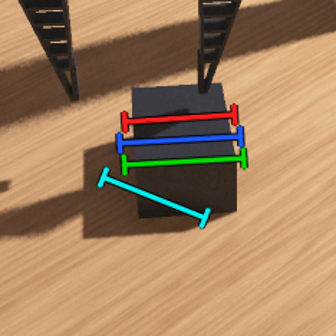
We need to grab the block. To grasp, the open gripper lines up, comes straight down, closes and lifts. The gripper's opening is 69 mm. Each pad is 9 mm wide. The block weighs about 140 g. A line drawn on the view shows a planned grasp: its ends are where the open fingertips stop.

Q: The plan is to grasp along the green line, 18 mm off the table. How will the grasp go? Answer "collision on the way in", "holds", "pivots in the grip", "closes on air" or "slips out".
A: holds
